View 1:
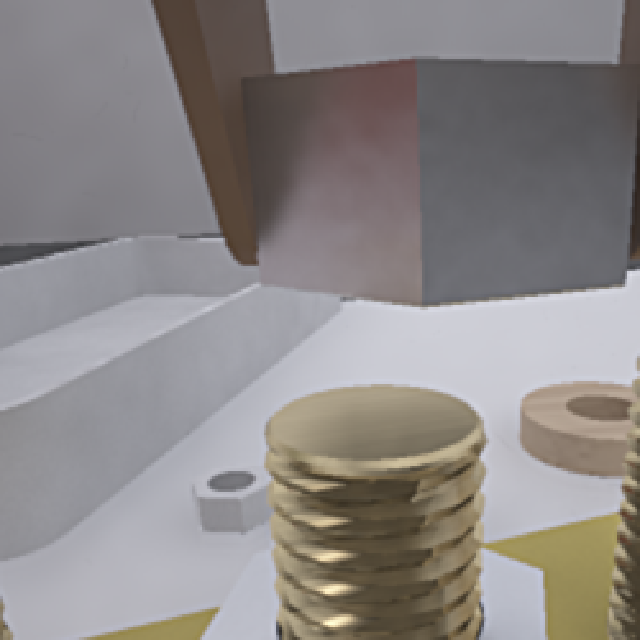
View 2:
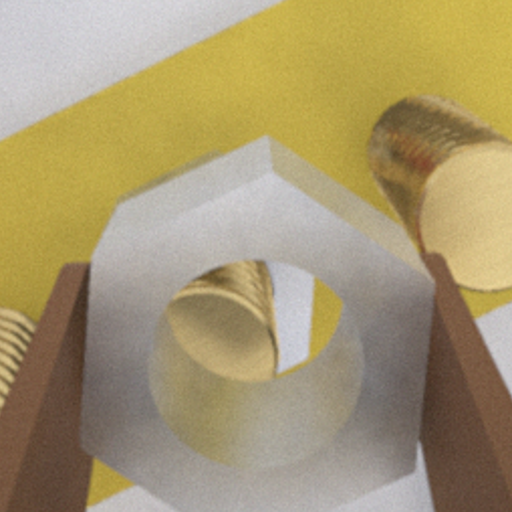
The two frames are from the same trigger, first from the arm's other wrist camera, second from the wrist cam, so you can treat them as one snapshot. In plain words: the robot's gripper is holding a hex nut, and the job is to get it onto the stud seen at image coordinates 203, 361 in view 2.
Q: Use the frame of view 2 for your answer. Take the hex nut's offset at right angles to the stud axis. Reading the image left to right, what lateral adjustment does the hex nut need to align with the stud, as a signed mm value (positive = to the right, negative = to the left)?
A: -7 mm
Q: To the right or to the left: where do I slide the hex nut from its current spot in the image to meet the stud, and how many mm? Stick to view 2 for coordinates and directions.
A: To the left, 7 mm
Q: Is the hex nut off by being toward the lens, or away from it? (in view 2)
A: Toward the lens, 16 mm.
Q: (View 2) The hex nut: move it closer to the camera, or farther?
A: Farther
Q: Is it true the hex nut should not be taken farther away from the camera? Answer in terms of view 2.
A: No
